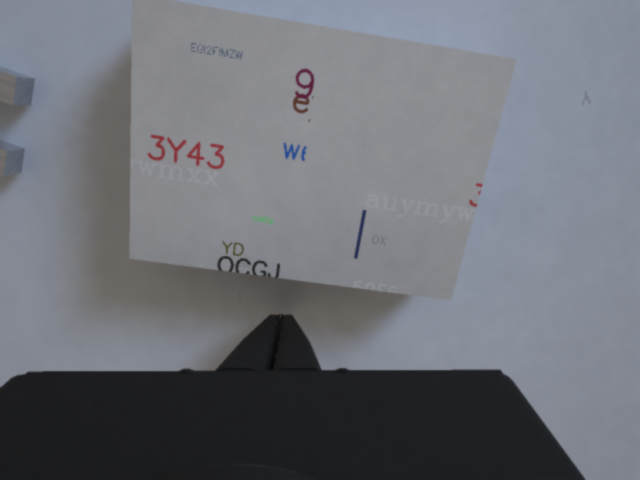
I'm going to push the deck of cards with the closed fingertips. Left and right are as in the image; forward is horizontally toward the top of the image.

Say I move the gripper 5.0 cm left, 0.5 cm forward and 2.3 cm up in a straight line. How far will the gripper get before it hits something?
All the way
